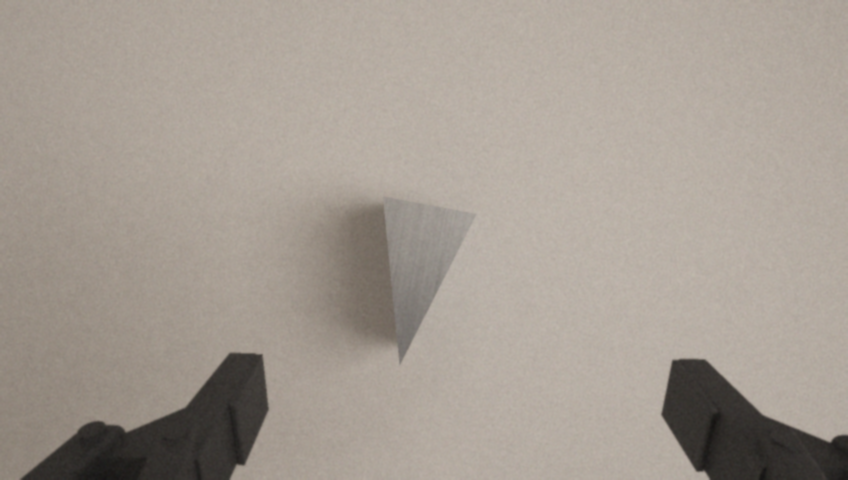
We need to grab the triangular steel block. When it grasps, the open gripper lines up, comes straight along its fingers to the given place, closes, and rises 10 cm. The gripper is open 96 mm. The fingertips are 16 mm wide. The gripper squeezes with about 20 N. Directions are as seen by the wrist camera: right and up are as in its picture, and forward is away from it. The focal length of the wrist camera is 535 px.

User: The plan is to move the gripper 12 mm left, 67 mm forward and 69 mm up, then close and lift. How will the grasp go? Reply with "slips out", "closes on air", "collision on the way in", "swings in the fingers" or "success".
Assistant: closes on air
